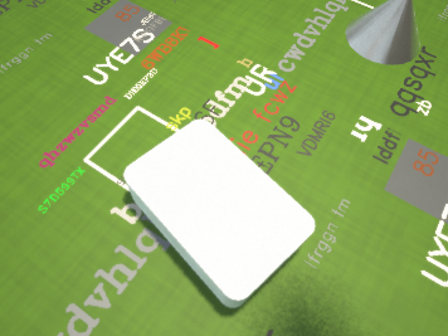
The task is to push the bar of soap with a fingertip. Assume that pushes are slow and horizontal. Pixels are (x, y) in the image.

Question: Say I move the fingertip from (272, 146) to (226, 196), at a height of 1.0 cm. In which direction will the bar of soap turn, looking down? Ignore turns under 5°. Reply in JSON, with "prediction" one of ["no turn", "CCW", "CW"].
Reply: {"prediction": "no turn"}
